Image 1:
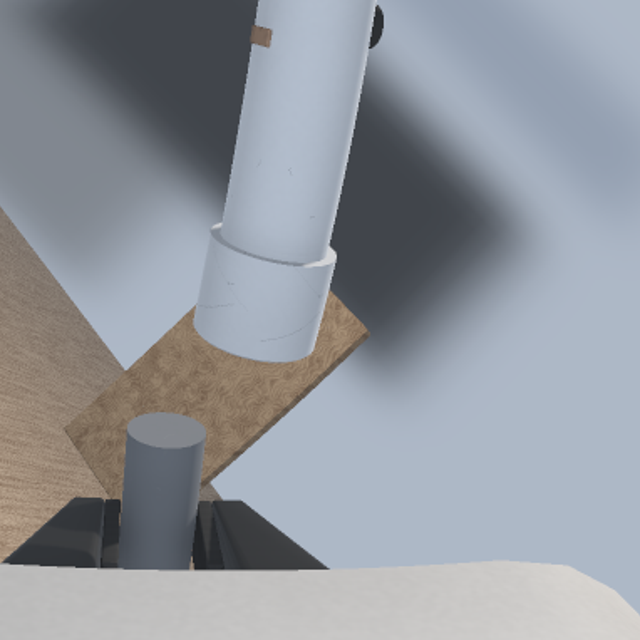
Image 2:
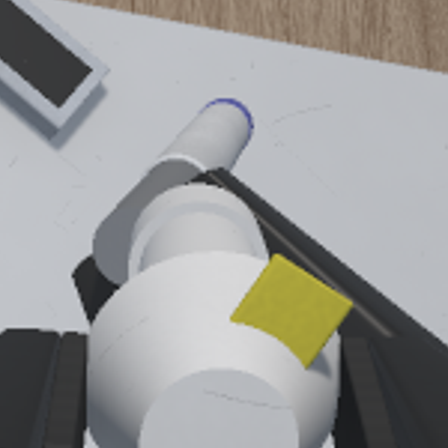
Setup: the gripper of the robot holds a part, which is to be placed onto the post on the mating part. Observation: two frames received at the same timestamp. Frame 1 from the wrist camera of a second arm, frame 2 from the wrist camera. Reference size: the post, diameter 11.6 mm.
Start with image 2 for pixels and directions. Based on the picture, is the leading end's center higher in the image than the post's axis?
Yes

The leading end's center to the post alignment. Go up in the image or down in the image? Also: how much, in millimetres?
Down, 3.6 mm

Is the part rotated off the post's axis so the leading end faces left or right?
Left

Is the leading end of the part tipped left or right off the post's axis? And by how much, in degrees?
Left, 8°

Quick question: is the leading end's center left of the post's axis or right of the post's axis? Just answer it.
Right
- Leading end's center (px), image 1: (253, 334)
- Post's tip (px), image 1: (166, 429)
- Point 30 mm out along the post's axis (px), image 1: (181, 225)
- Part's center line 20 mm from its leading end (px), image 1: (284, 190)
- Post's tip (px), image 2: (133, 247)
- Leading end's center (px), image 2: (196, 248)
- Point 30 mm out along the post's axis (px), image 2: (95, 296)
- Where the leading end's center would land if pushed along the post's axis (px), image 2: (208, 224)
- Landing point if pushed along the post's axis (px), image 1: (240, 444)
